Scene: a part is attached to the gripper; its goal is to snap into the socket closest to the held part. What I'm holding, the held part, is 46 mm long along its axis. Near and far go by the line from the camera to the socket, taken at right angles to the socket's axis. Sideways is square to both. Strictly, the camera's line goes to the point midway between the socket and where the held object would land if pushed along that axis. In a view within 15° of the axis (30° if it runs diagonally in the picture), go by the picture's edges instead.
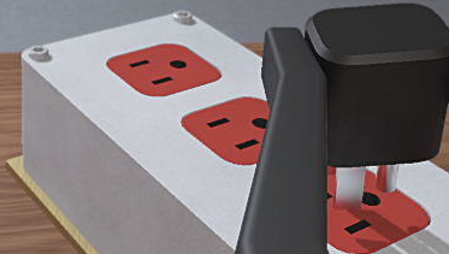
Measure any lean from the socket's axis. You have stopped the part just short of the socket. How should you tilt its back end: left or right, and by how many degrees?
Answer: Right, 5°
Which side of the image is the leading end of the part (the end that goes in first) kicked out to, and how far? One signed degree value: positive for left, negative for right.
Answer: -5°
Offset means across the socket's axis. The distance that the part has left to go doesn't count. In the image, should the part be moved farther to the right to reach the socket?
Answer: No
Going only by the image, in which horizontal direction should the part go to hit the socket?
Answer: Leftward
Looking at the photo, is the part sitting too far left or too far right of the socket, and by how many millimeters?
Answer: Too far right, 1.0 mm
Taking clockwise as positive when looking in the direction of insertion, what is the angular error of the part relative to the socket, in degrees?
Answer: 31°
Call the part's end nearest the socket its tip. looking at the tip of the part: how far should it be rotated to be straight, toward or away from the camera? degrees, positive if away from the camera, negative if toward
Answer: -7°
